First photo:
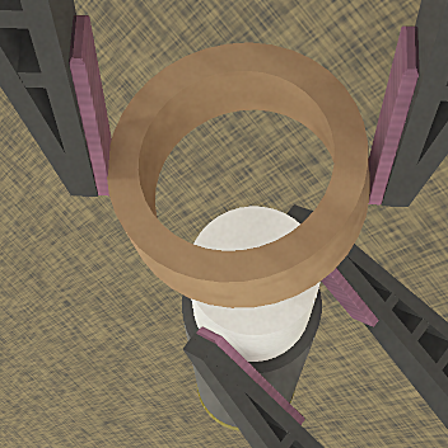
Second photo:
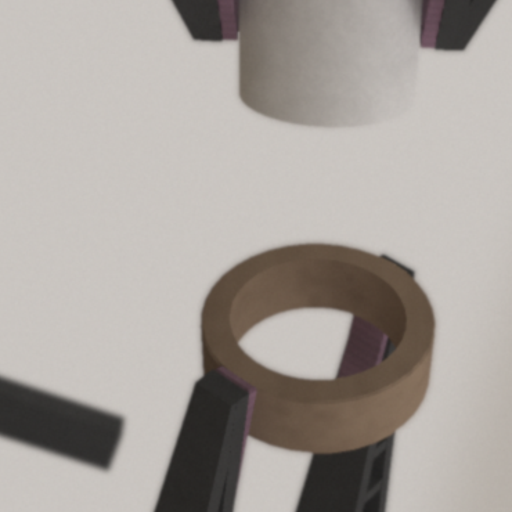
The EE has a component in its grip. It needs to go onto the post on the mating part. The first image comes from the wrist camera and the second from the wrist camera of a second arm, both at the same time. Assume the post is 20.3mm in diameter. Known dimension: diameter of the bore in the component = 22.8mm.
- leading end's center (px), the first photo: [245, 192]
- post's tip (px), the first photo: [254, 270]
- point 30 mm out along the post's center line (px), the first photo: [259, 206]
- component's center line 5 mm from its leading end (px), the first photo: [240, 174]
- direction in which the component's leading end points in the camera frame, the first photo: [0.14, 0.27, 0.95]
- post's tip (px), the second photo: [327, 93]
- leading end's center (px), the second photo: [318, 315]
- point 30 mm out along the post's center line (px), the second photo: [318, 315]
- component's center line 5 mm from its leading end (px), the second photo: [317, 343]
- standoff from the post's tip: 31 mm
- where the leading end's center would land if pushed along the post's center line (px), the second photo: [326, 86]
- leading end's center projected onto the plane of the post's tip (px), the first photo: [243, 261]
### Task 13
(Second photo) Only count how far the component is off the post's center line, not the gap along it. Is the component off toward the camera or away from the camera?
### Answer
away from the camera
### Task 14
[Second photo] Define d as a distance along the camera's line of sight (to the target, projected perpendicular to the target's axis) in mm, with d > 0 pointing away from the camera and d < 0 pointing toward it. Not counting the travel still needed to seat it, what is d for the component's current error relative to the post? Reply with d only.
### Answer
2
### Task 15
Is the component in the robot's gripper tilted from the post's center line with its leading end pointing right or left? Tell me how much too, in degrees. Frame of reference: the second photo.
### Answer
0°
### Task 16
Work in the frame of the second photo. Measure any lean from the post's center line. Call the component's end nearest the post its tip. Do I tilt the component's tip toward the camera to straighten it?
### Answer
No.
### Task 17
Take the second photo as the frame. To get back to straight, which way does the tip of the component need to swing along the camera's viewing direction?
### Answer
Away from the camera
